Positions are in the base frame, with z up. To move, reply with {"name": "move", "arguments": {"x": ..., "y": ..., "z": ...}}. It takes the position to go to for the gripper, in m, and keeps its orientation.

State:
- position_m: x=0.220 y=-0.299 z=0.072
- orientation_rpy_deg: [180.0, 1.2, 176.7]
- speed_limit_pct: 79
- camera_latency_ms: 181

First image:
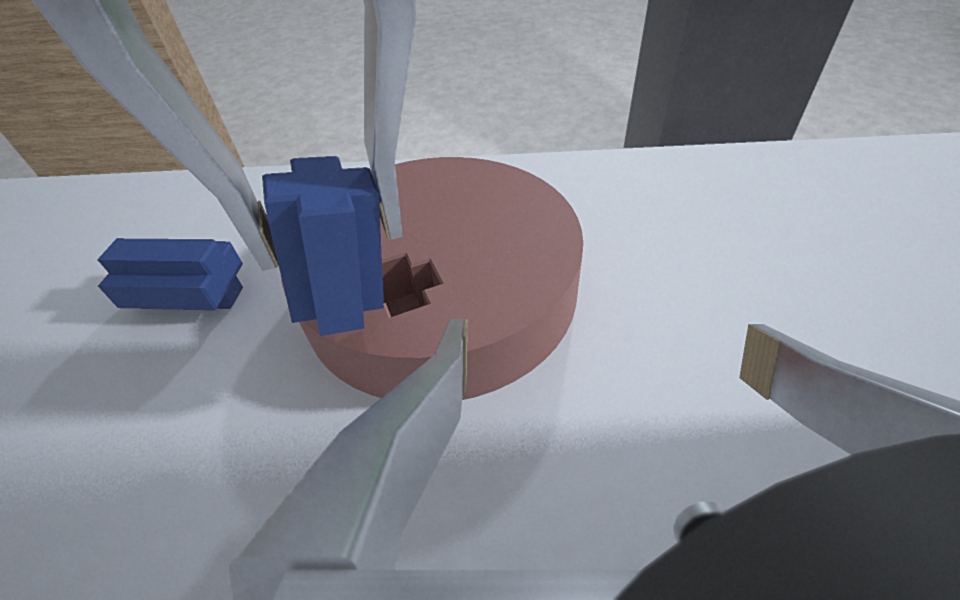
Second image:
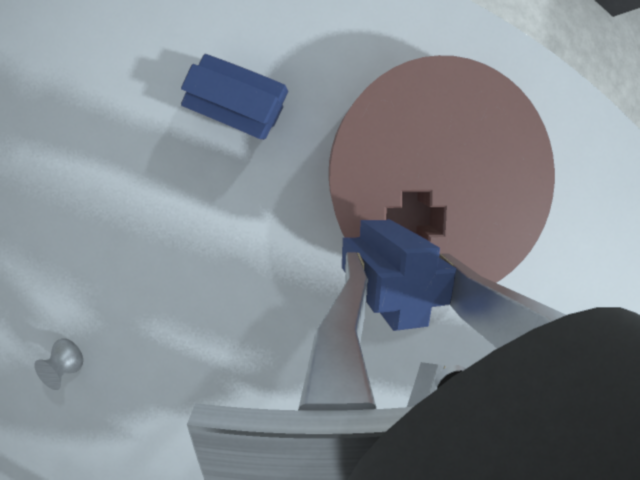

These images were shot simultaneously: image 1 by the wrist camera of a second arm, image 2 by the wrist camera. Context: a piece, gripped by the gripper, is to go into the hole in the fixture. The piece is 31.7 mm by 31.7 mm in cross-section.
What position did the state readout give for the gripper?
x=0.220 y=-0.299 z=0.072
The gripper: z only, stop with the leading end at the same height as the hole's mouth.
{"name": "move", "arguments": {"x": 0.220, "y": -0.299, "z": 0.061}}
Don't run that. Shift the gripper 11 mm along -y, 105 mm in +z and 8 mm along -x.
{"name": "move", "arguments": {"x": 0.212, "y": -0.310, "z": 0.177}}
